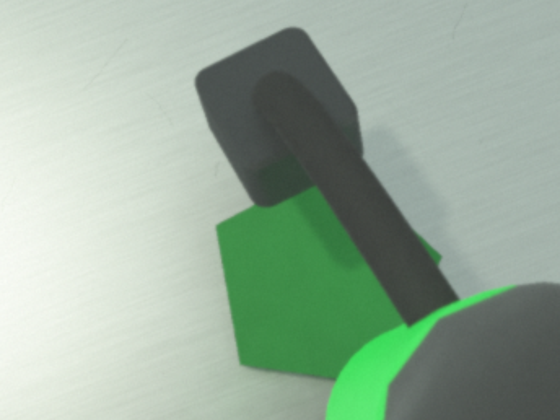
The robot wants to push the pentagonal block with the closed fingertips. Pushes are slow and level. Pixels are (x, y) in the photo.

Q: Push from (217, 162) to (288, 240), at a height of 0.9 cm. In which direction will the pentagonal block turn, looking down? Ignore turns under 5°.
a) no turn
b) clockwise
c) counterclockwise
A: a
